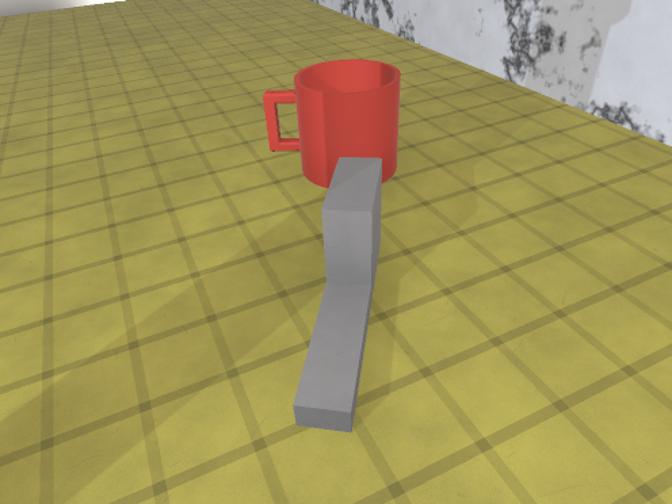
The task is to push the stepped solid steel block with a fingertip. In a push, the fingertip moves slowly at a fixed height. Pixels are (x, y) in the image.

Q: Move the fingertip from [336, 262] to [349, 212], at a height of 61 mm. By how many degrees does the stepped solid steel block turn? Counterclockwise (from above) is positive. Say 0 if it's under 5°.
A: 0

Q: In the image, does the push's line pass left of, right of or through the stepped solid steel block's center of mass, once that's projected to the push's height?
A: Through it

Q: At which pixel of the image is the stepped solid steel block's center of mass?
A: [351, 256]
